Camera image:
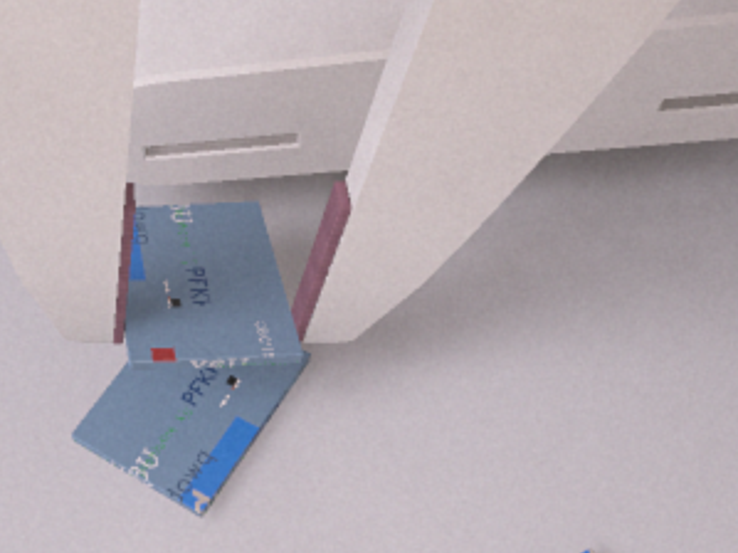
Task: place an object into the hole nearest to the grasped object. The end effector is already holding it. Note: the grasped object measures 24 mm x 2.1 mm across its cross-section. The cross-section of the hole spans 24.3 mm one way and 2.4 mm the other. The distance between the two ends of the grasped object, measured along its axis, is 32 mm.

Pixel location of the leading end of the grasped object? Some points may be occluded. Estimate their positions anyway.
(183, 208)

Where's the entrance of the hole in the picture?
(220, 147)

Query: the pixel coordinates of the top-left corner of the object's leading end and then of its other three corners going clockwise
(109, 207), (258, 200), (256, 209), (108, 216)

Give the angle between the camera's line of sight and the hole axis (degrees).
46

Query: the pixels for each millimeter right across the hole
6.3

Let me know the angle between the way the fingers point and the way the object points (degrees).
83

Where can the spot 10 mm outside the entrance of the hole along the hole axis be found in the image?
(222, 193)

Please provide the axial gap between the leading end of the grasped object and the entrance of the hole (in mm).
9

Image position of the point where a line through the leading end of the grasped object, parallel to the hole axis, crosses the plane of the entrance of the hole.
(182, 165)

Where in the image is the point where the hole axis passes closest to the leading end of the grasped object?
(222, 190)

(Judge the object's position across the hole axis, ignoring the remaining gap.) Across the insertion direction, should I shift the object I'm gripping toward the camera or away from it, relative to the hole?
I should shift it toward the camera.

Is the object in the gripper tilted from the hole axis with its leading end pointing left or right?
left

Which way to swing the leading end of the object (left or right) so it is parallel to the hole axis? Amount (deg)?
7° right

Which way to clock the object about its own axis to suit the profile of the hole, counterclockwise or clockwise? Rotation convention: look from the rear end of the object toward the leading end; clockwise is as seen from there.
counterclockwise

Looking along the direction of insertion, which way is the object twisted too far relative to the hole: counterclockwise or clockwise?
clockwise

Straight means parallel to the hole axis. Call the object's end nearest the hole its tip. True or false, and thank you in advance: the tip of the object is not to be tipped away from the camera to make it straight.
True

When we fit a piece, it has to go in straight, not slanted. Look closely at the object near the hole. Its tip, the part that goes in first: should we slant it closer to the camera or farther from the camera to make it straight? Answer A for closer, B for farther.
A

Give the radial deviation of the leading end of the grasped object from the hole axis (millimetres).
7

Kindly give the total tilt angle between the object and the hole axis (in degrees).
10
